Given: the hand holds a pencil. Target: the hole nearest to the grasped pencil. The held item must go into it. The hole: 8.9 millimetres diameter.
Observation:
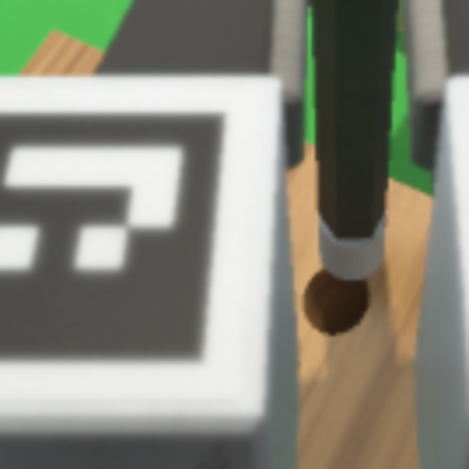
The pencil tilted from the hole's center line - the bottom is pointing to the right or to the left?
left
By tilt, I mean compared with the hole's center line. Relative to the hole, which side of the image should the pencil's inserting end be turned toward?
Right
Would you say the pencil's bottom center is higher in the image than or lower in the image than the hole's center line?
higher
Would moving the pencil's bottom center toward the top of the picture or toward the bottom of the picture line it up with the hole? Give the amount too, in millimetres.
down, 5.3 mm
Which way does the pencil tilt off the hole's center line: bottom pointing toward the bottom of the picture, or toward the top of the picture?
down
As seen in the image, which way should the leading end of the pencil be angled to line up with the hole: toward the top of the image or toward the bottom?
top
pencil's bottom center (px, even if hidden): (351, 252)
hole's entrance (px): (336, 298)
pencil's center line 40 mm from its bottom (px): (353, 68)
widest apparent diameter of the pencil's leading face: 49 px
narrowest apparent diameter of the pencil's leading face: 47 px
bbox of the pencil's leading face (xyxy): [326, 229, 376, 276]
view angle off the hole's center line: 24 deg
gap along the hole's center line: 1.0 mm
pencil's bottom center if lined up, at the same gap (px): (334, 296)
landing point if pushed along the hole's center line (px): (353, 255)
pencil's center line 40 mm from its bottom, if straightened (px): (248, 108)
